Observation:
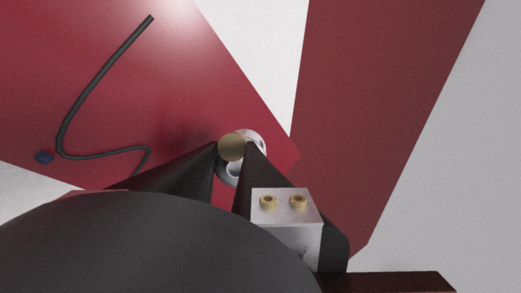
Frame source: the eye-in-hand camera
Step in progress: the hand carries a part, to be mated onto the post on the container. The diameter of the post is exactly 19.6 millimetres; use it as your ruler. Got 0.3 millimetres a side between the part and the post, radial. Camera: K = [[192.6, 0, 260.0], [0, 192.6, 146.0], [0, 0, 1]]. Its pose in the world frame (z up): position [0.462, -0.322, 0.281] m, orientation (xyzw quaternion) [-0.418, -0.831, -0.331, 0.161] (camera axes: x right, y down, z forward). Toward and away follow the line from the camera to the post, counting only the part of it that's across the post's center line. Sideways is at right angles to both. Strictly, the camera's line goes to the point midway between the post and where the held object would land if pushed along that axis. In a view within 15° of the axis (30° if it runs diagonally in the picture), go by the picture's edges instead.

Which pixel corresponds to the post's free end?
(236, 169)

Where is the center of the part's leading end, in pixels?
(234, 144)

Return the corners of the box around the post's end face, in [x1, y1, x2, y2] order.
[226, 159, 245, 178]

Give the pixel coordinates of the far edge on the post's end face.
(231, 177)

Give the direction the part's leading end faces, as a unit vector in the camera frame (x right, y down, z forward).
[-0.03, -0.12, 0.99]

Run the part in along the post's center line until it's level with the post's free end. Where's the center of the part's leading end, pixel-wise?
(235, 143)

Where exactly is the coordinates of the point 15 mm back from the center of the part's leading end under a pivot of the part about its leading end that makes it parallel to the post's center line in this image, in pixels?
(232, 147)

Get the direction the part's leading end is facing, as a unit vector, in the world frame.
[-0.07, 0.61, -0.79]

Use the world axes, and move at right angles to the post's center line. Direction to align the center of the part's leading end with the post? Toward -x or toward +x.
+x

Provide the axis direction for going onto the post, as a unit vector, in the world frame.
[-0.16, 0.59, -0.79]

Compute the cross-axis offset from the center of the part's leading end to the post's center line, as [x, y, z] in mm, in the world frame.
[20.5, 14.2, 6.6]

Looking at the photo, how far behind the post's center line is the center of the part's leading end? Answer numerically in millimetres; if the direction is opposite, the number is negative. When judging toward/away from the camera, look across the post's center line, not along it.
-22.6

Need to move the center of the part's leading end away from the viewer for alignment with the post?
yes
